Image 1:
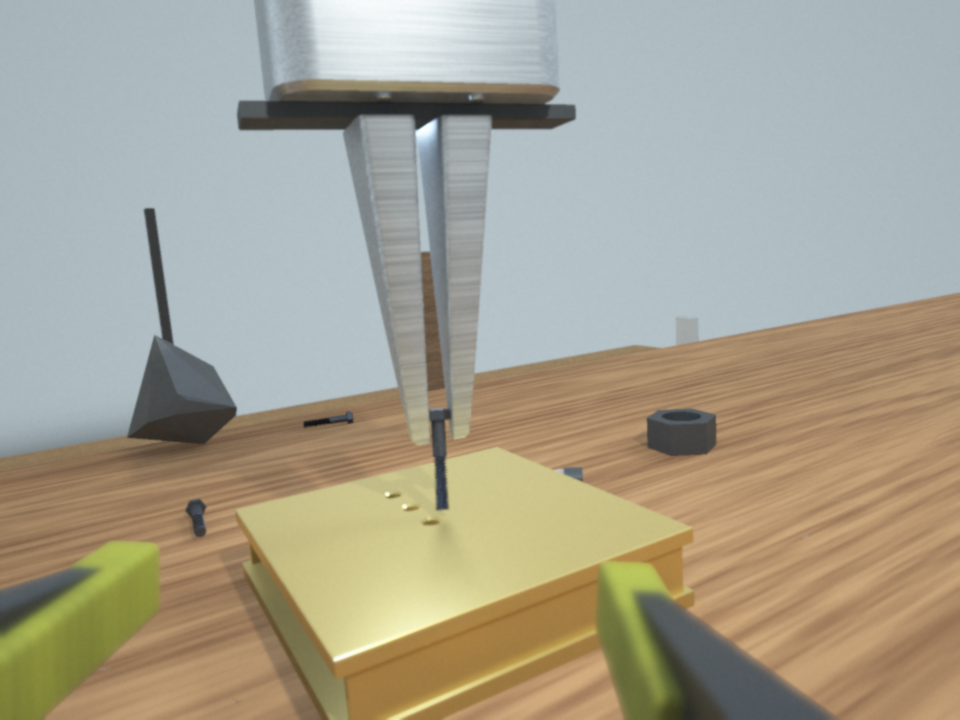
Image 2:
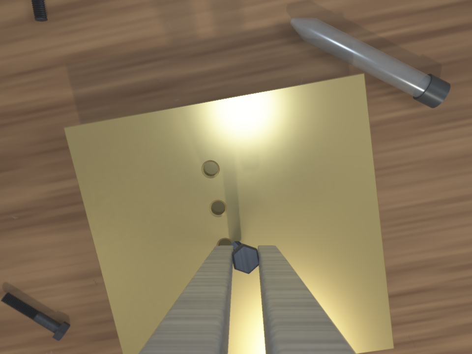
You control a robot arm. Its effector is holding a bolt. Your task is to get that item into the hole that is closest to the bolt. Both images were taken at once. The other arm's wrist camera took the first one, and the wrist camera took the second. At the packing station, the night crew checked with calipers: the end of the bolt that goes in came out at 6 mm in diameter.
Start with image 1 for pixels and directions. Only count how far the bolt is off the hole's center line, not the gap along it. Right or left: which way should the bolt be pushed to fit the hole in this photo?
It should be pushed to the left.
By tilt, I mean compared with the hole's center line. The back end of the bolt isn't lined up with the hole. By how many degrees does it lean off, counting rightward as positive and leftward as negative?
+1.8°
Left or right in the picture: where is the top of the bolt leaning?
Right
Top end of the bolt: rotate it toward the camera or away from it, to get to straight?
Toward
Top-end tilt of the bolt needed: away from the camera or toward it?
The top end needs tilting 16.6° toward the camera.
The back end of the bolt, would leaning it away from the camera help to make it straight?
No
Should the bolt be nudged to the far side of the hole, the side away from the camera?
No
